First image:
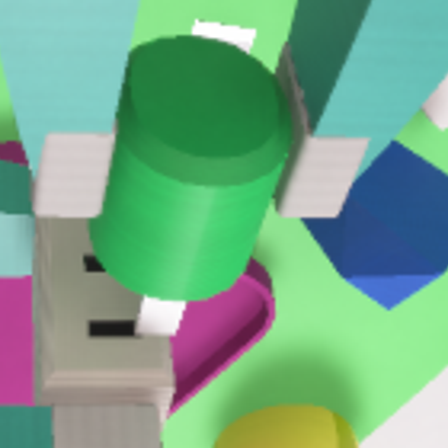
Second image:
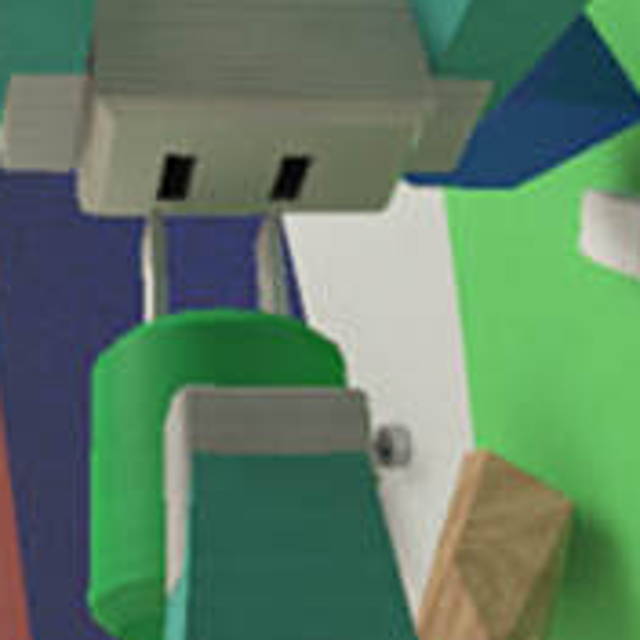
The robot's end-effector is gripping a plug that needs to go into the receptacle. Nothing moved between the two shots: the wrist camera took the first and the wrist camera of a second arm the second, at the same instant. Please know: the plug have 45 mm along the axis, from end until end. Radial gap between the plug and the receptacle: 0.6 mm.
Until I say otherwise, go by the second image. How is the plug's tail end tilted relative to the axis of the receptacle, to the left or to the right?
left
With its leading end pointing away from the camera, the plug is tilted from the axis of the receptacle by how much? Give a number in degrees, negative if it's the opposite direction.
-0.9
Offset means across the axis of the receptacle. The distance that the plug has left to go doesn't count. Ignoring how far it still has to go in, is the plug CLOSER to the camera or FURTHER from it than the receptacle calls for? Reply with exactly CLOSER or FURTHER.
FURTHER
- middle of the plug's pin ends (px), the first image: x=150, y=295
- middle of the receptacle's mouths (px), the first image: x=112, y=295
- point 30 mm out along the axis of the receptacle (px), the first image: x=133, y=164
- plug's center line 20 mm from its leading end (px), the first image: x=172, y=216
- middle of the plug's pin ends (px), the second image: x=210, y=226
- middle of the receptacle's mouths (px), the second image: x=233, y=178
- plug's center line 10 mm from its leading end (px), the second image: x=215, y=306
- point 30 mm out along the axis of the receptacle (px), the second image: x=268, y=433
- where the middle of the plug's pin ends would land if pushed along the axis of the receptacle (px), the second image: x=208, y=208
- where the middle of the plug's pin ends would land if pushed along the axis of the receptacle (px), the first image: x=148, y=305
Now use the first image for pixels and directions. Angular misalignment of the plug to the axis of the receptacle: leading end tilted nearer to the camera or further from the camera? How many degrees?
2.3 degrees further
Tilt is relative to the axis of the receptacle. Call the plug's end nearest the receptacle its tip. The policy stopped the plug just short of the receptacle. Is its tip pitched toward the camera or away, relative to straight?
Its tip is pitched away from the camera.
